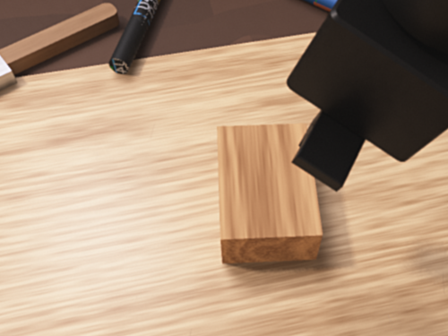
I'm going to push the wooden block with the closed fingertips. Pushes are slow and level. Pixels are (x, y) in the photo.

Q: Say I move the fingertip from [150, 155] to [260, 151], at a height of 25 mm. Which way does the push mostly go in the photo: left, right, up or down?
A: right

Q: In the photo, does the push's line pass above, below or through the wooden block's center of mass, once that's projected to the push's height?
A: Above it

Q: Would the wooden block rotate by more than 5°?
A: Yes.
